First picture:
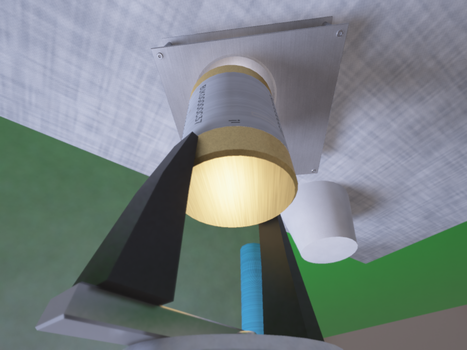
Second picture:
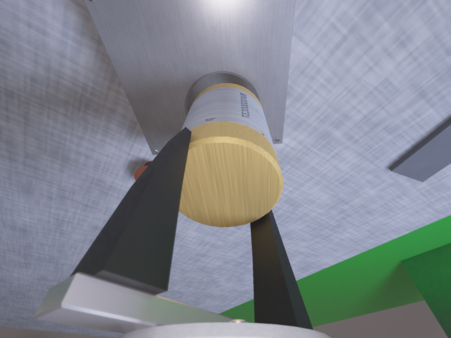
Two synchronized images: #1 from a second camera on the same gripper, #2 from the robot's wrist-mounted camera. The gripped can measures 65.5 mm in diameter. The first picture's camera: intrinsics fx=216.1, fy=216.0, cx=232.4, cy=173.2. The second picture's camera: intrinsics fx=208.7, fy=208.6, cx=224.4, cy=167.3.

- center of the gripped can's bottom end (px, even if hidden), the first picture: [231, 106]
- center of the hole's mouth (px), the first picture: [235, 99]
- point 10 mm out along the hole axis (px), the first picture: [235, 104]
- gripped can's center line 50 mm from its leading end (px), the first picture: [233, 147]
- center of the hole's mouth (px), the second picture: [222, 110]
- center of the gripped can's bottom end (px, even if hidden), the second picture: [226, 120]
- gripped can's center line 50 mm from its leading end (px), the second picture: [224, 150]
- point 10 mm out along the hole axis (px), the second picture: [222, 115]
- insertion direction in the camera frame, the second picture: [0.00, -0.67, 0.74]
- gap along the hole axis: 16.8 mm
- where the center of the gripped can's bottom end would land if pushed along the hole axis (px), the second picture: [226, 111]
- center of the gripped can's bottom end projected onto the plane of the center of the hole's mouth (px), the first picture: [231, 97]
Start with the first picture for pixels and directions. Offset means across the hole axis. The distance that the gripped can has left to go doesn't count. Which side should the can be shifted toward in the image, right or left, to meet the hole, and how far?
Right, 3.6 mm
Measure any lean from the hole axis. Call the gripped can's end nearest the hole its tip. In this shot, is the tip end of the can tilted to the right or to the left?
It's tilted to the left.
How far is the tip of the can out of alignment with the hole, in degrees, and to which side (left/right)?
2 degrees, left
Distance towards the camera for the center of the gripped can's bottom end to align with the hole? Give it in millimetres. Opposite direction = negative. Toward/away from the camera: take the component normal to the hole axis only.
-1.4
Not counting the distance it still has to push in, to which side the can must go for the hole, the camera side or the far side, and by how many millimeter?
To the far side, 1.4 mm.
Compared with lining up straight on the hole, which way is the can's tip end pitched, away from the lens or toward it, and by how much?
Toward the lens, 5°
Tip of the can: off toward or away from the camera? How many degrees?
Toward, 5°
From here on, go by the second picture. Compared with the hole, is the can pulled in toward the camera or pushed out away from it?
Pushed out
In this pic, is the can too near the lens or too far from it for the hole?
Too far
